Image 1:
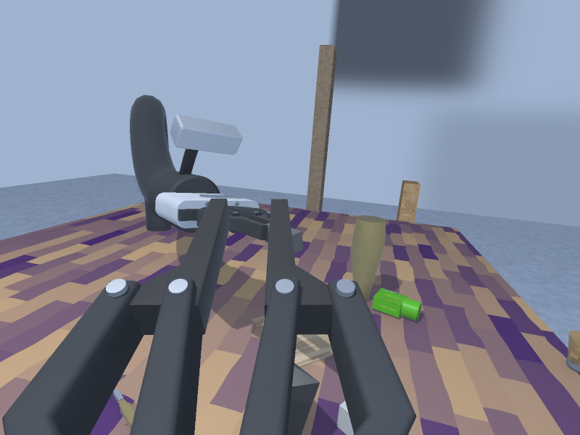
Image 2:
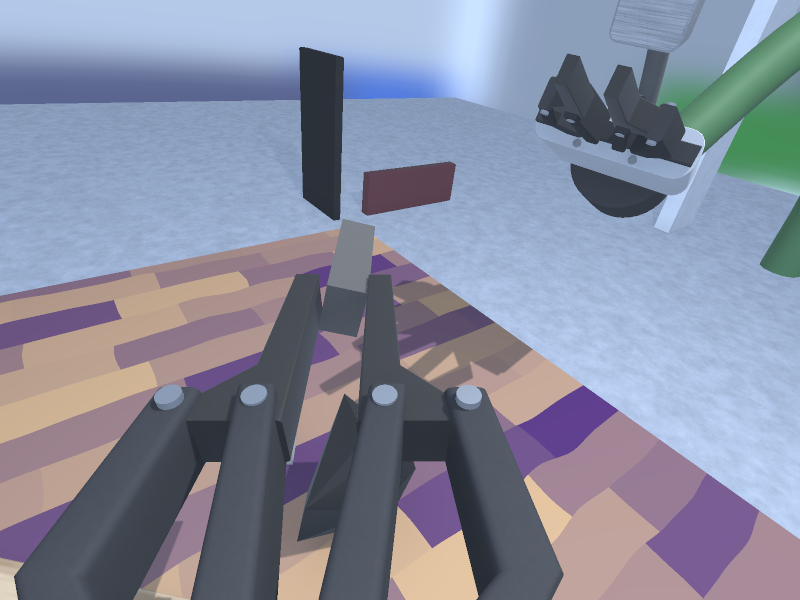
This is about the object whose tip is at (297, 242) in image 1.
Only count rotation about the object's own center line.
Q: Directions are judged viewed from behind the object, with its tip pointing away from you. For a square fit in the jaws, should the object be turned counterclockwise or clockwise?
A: Counterclockwise

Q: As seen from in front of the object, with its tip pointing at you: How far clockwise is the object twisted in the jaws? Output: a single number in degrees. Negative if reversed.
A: -14

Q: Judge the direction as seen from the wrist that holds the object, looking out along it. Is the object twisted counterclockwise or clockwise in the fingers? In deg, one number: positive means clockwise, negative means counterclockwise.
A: +14
